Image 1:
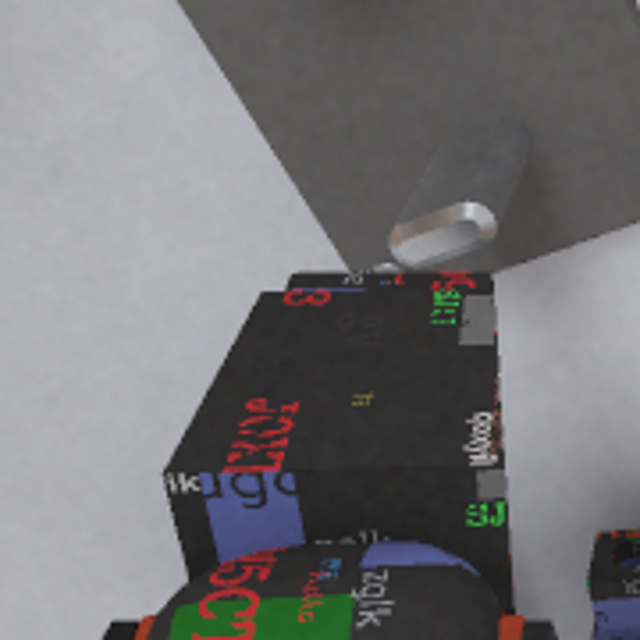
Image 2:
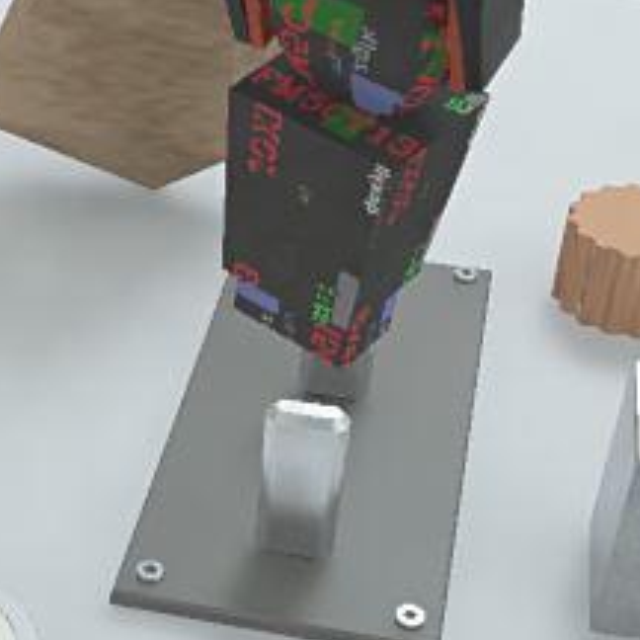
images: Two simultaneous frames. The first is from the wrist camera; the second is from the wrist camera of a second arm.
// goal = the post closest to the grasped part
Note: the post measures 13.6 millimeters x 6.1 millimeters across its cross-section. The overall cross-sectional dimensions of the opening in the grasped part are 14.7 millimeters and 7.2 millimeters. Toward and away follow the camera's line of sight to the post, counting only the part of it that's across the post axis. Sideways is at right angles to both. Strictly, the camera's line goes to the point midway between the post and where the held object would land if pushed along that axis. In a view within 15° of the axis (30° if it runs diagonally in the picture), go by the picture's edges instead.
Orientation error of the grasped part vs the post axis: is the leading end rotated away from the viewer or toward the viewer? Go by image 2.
Away
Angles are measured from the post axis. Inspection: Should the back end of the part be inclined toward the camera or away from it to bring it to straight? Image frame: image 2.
The back end should be inclined 7° away from the camera.
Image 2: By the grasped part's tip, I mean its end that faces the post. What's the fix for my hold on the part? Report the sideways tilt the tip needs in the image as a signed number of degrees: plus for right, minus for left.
5°
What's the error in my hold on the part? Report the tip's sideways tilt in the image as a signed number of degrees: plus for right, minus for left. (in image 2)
-5°
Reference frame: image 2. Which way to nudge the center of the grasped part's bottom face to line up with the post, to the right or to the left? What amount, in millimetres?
Right, 1.4 mm
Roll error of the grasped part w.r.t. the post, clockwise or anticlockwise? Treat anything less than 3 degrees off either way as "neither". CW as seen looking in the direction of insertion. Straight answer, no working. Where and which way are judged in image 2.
Clockwise
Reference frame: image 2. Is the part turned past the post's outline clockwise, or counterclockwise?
clockwise
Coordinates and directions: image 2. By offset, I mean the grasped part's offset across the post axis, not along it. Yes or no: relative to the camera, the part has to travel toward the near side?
No
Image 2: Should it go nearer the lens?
No
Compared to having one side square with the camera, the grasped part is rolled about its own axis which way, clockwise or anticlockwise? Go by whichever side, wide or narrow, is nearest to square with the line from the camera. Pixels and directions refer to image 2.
Clockwise
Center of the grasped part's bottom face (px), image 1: [398, 322]
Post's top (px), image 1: [439, 240]
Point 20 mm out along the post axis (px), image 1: [399, 323]
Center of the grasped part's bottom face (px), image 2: [310, 318]
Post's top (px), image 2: [309, 409]
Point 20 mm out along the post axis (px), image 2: [321, 302]
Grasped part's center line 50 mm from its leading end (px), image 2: [375, 26]
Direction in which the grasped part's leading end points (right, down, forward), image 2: [-0.06, 0.66, 0.75]
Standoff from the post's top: 17.5 mm
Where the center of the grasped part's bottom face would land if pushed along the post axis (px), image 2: [300, 411]
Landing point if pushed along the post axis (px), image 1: [433, 250]
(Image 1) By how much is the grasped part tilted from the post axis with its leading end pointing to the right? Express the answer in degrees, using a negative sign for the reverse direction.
-9
